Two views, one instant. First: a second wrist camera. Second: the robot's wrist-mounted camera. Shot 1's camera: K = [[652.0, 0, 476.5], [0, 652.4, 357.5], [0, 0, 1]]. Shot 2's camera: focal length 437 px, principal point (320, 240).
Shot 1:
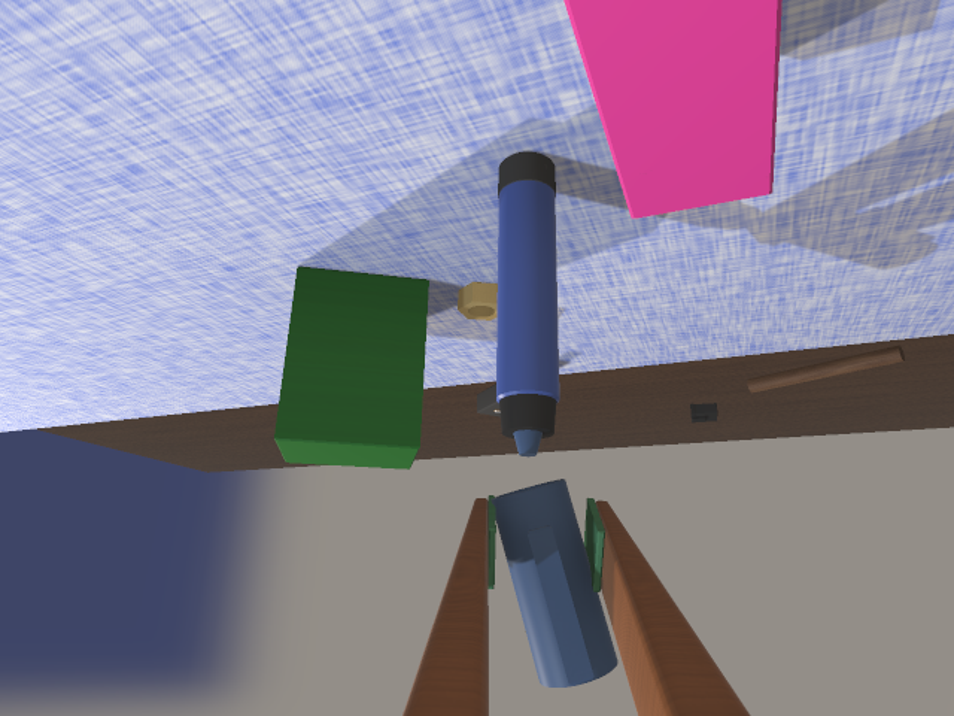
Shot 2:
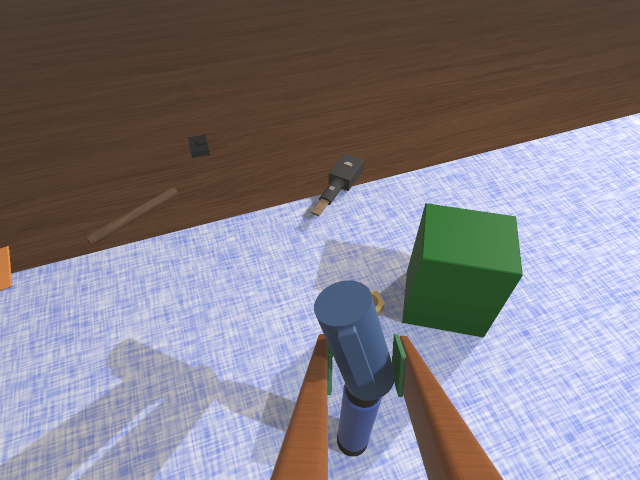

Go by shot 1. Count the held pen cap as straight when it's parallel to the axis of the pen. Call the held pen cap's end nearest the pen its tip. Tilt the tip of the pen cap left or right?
Right
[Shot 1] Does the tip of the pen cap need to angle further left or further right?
Further right
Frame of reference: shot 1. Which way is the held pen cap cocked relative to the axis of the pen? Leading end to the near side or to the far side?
Near side
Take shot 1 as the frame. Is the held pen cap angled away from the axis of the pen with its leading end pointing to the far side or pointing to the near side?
Near side
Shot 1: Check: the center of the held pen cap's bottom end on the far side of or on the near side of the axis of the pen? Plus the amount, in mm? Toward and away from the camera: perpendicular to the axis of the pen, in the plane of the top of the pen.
4.0 mm to the near side
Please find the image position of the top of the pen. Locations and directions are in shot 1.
(527, 454)
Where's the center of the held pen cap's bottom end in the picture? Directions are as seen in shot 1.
(527, 488)
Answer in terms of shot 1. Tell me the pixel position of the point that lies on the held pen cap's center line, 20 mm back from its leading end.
(552, 578)
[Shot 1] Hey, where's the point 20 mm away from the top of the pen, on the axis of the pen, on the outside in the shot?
(528, 543)
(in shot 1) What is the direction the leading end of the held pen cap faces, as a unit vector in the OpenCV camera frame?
[-0.26, -0.95, 0.17]
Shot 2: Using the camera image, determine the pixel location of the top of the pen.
(366, 376)
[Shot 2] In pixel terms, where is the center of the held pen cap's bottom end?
(370, 377)
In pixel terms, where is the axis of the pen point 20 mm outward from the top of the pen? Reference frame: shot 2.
(371, 352)
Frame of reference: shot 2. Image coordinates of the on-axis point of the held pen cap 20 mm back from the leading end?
(357, 342)
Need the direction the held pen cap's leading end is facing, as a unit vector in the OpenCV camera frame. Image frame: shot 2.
[0.27, 0.75, 0.61]
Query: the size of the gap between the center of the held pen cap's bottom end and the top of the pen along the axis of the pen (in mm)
8.5
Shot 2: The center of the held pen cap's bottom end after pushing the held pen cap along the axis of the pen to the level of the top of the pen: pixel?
(367, 387)
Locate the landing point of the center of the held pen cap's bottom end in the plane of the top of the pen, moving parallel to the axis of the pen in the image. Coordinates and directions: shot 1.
(527, 451)
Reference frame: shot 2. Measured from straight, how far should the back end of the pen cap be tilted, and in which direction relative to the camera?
6°, toward the camera
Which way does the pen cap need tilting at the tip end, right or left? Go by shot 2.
Left
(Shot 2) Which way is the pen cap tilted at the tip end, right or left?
Right
